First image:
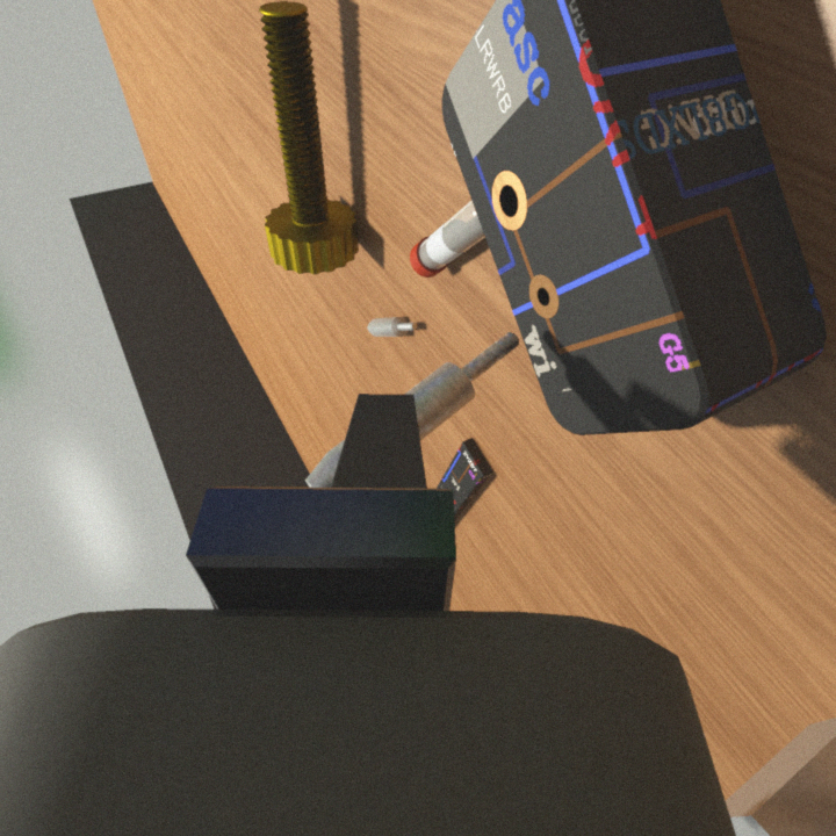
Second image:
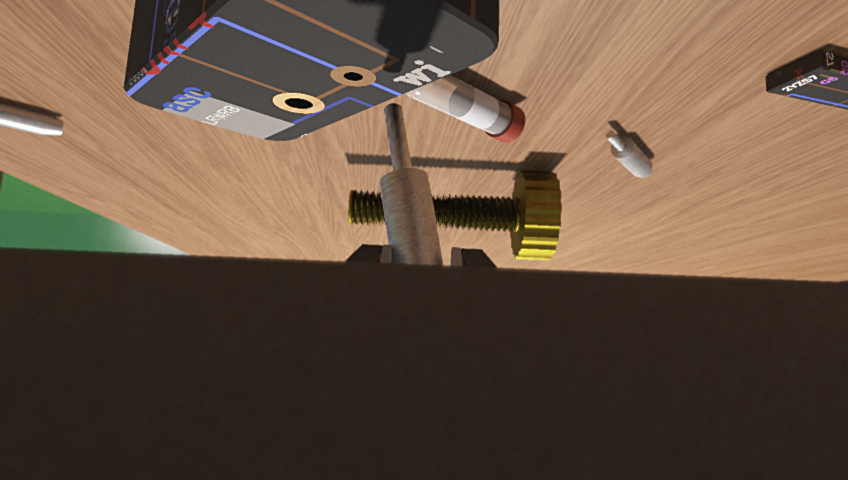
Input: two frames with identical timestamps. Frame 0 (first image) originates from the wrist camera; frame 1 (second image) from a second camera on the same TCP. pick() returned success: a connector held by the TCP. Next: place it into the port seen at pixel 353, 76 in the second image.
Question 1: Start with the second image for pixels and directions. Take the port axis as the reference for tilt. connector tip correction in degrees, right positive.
10

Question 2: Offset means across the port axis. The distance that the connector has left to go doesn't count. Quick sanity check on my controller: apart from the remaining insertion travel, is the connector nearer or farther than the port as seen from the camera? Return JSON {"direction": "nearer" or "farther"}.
{"direction": "nearer"}

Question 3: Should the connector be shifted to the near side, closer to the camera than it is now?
No

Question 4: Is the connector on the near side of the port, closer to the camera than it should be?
Yes

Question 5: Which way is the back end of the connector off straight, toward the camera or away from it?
Toward the camera, by 11°.

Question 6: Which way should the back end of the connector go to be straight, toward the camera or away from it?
Away from the camera, by 11°.

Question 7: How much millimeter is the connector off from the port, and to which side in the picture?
9.1 mm to the right

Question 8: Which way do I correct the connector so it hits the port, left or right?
left

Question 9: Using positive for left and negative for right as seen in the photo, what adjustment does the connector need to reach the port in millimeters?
+9.1 mm
